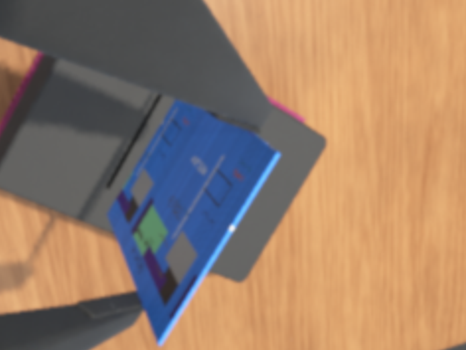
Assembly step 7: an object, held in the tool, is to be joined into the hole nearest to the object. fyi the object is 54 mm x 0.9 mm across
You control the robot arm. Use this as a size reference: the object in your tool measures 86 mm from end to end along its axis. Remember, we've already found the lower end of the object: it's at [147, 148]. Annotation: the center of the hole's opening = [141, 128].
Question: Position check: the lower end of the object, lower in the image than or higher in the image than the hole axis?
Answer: higher

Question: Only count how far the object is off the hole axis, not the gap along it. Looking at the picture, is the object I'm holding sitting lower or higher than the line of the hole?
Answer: higher

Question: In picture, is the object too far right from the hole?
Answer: No

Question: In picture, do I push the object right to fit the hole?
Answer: Yes

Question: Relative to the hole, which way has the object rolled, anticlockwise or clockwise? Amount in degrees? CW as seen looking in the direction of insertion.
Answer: clockwise, 1°
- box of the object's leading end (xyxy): [108, 83, 187, 211]
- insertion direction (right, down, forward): [-0.45, -0.38, 0.81]
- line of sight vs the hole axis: 18°
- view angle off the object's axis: 19°
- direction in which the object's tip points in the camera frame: [-0.45, -0.38, 0.81]
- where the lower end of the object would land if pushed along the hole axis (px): [131, 124]
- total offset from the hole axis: 0.0040 m
